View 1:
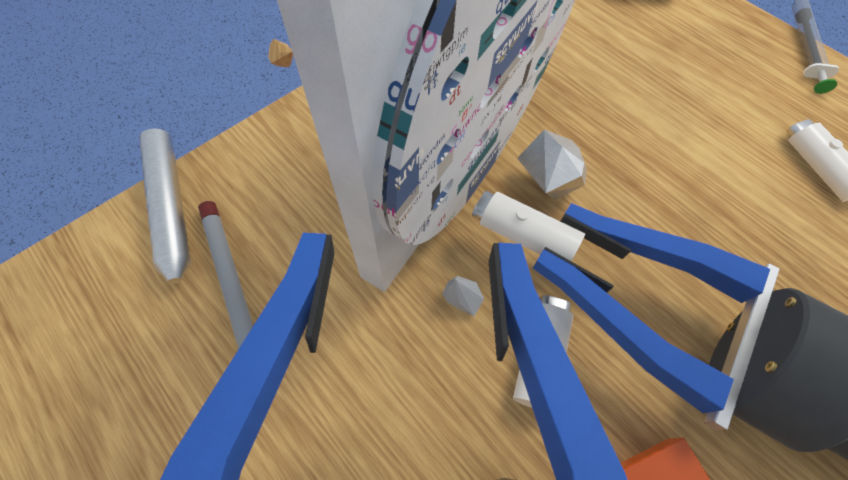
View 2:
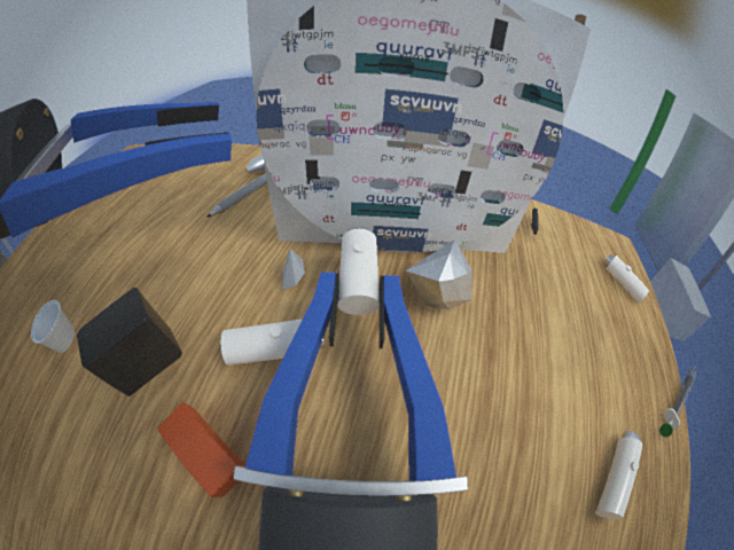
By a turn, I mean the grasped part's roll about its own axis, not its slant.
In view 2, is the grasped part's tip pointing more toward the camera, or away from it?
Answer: Away
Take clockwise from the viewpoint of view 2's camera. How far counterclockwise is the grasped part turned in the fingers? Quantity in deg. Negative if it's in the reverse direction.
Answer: 0
